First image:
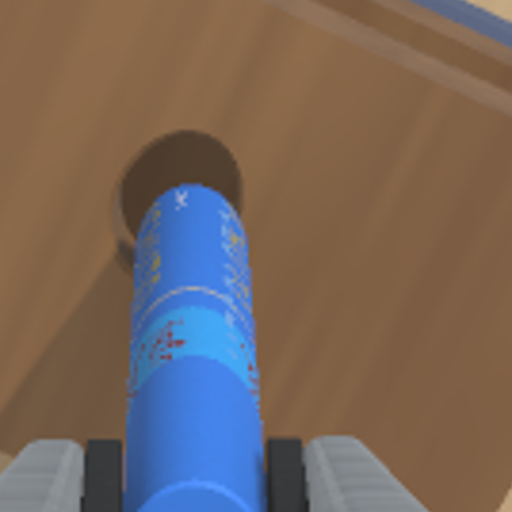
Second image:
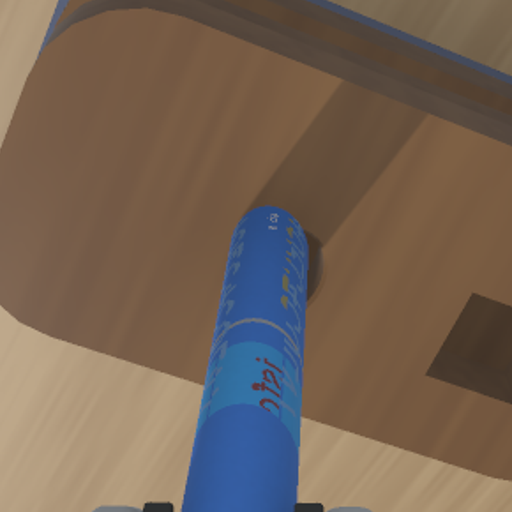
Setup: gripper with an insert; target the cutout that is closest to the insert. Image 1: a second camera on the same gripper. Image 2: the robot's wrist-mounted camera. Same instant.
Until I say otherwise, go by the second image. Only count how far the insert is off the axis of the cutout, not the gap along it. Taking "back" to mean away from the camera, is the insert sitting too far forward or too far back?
too far forward
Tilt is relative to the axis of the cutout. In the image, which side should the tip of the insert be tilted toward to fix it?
Left
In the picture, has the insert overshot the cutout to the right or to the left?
It has overshot to the left.
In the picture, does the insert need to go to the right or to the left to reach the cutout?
It needs to go to the right.
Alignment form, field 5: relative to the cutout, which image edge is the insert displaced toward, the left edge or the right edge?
Left edge
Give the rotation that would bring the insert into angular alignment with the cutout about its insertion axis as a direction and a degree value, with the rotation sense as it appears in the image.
clockwise 25 deg
